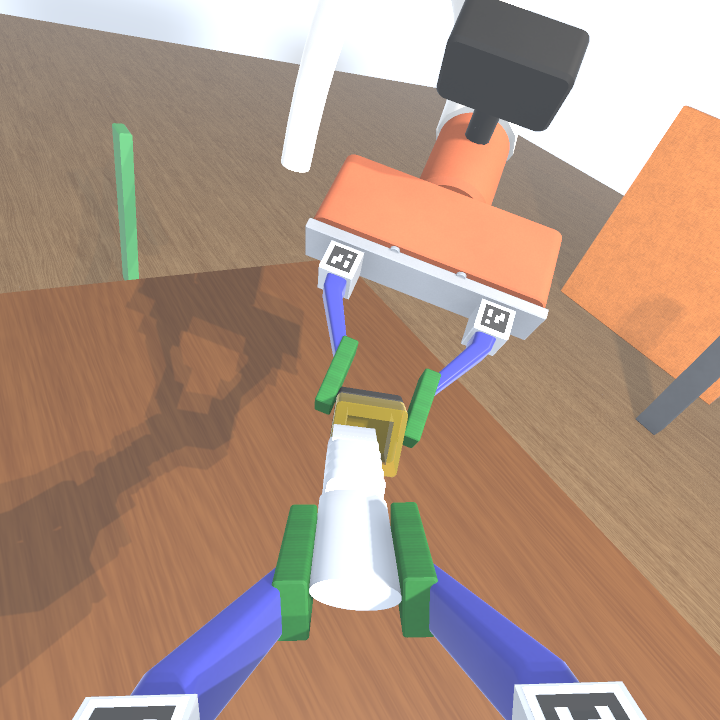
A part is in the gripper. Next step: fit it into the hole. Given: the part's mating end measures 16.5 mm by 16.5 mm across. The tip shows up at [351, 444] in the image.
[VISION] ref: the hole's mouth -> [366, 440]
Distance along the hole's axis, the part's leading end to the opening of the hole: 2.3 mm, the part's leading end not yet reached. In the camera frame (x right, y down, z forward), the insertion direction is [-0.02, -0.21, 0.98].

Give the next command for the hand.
Move the part 6.3 mm right. Then push it straight in.

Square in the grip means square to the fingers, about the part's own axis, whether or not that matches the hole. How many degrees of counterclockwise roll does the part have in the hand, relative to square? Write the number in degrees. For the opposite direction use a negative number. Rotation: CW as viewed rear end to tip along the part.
-9

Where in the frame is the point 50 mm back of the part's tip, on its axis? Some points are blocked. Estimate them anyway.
[353, 510]

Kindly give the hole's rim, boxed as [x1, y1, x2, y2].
[340, 415, 393, 465]

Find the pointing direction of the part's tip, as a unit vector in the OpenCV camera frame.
[-0.03, -0.21, 0.98]

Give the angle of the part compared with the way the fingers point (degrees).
0°

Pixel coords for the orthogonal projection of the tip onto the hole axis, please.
[367, 442]

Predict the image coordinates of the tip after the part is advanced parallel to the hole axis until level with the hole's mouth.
[351, 442]
